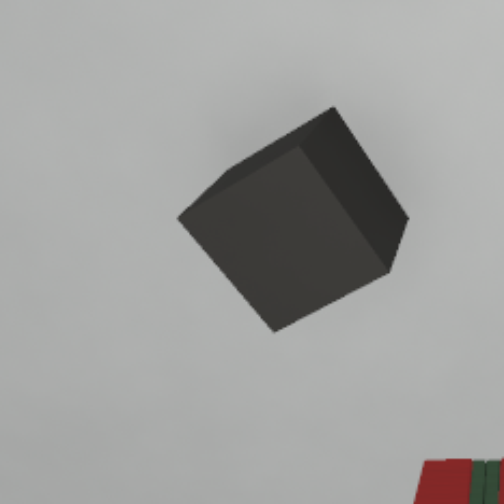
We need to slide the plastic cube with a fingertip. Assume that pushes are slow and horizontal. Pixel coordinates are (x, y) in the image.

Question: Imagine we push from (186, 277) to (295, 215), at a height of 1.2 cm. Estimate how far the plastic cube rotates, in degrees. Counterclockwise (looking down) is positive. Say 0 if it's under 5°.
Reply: 0
